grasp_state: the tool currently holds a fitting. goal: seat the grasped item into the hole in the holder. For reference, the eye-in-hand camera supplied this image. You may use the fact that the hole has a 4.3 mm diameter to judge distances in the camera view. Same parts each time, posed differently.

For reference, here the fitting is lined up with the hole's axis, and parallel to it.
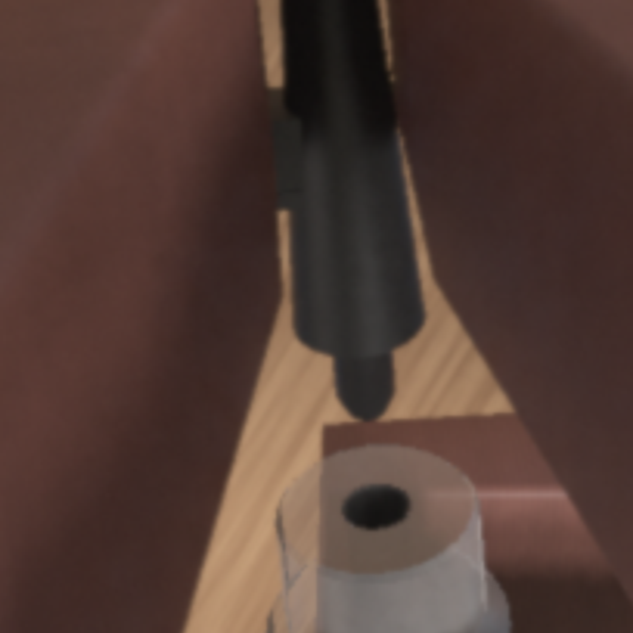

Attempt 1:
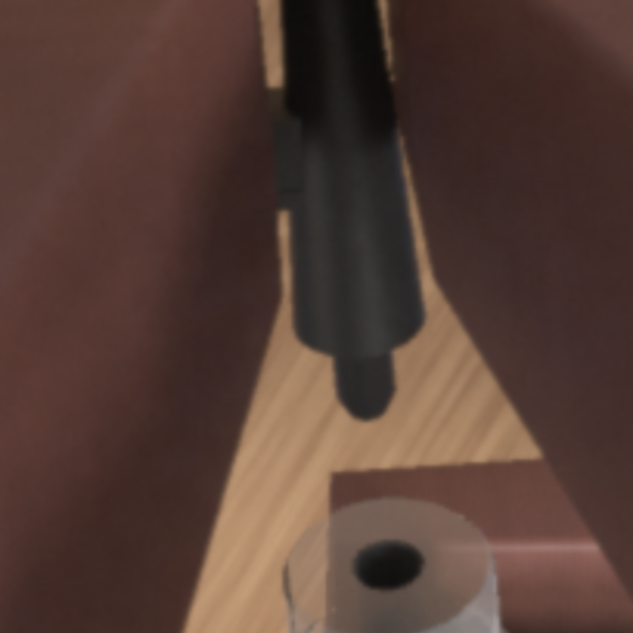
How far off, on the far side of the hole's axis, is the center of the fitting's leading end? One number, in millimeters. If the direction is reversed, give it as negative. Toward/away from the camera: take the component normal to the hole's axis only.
+5
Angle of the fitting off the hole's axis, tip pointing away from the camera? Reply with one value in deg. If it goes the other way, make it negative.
0.0
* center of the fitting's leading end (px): (367, 409)
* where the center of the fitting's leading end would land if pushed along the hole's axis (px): (376, 511)

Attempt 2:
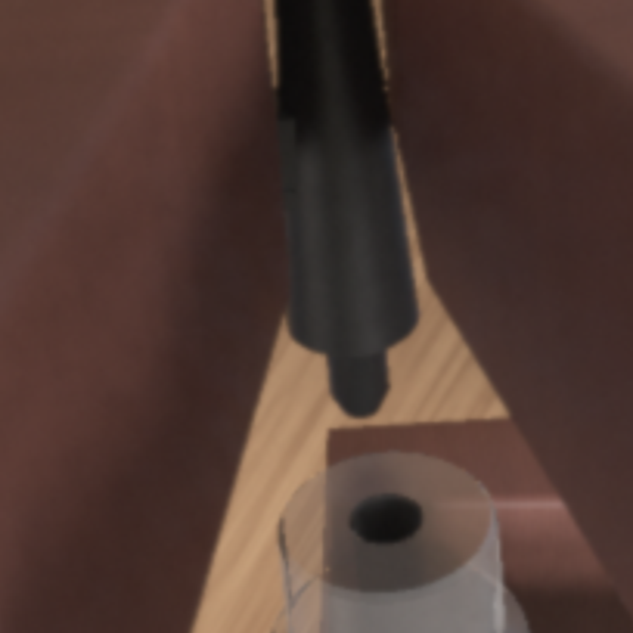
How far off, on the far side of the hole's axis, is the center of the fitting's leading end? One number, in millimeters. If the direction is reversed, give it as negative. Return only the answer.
+8
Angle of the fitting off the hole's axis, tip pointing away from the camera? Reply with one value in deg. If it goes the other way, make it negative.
+0.5
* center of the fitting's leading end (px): (361, 406)
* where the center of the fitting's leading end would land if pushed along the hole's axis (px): (364, 438)

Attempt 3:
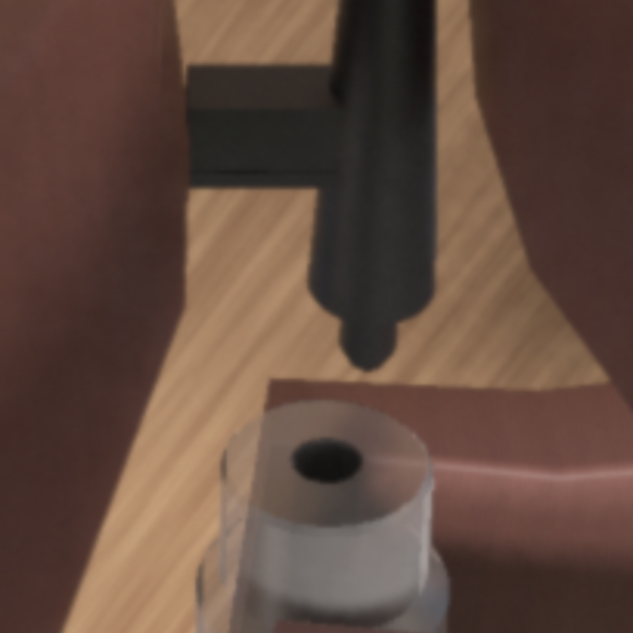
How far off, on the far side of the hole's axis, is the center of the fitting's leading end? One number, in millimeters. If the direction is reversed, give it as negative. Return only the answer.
+8
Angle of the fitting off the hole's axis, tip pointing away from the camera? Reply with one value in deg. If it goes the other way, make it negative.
+9.9
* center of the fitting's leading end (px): (367, 357)
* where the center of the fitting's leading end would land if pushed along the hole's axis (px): (365, 386)

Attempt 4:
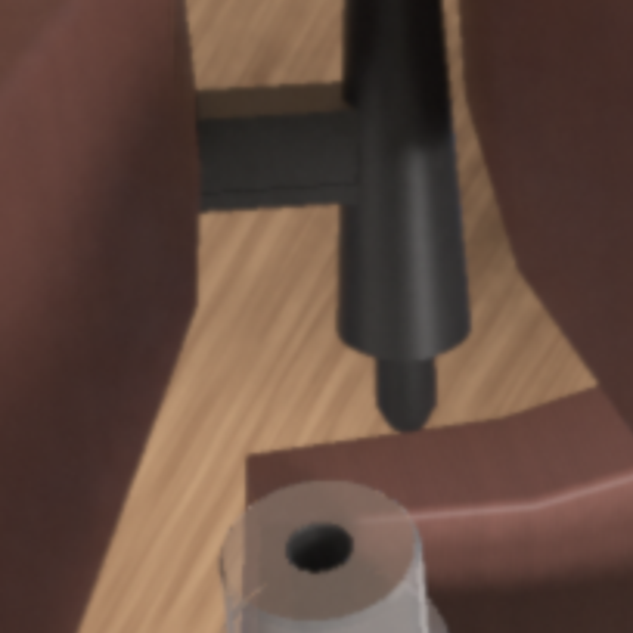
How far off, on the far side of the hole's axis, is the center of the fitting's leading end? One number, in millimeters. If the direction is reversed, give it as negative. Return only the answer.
-2
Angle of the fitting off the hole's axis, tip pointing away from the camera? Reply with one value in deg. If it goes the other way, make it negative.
-7.4
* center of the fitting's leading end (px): (406, 421)
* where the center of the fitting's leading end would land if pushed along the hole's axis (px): (417, 557)

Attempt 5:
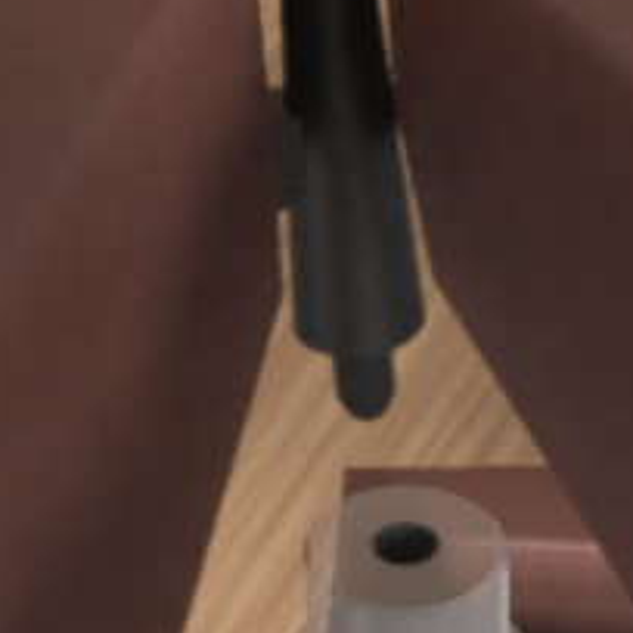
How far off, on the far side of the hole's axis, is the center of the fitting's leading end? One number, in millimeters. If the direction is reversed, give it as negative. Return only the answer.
0
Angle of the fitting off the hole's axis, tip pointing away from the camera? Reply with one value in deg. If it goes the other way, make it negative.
+3.3
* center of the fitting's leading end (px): (367, 409)
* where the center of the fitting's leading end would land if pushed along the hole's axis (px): (371, 545)

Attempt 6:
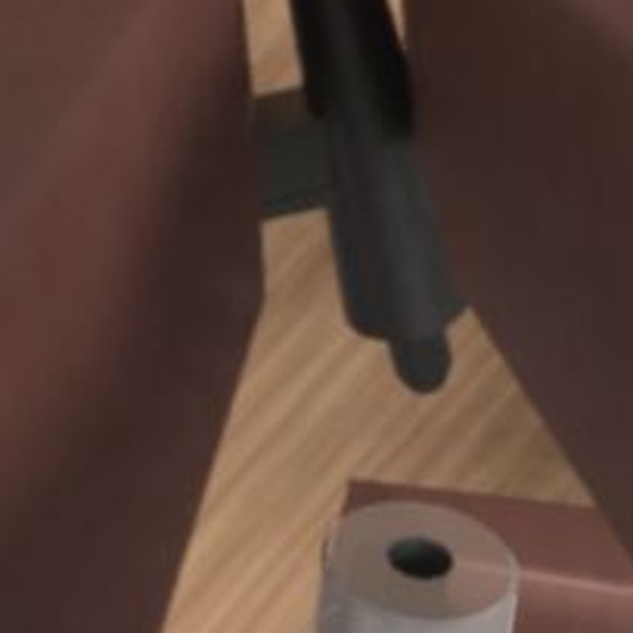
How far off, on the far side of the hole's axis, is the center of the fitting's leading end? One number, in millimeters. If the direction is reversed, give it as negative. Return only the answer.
-1
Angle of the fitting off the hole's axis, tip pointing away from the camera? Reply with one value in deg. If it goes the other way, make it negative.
+10.8
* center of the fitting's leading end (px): (427, 381)
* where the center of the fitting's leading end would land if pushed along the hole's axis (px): (403, 561)

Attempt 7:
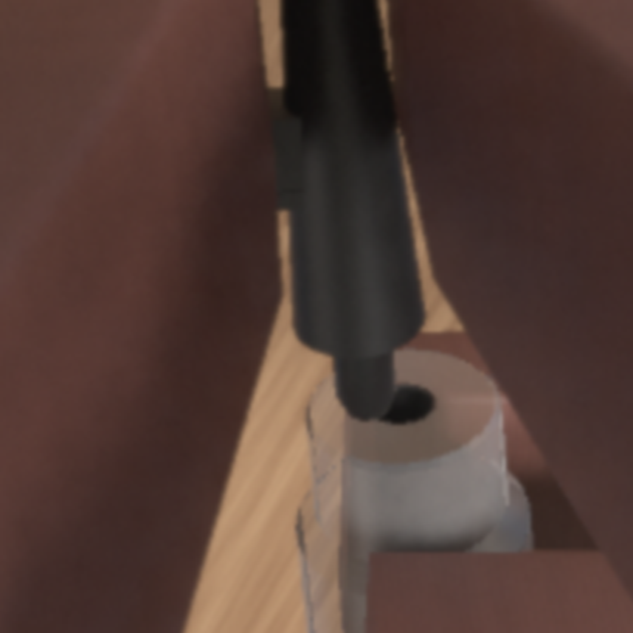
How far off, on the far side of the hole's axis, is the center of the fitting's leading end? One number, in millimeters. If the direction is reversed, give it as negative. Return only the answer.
-6
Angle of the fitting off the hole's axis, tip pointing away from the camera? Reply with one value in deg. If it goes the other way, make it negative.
0.0
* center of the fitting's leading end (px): (367, 409)
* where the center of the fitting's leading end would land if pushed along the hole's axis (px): (372, 463)
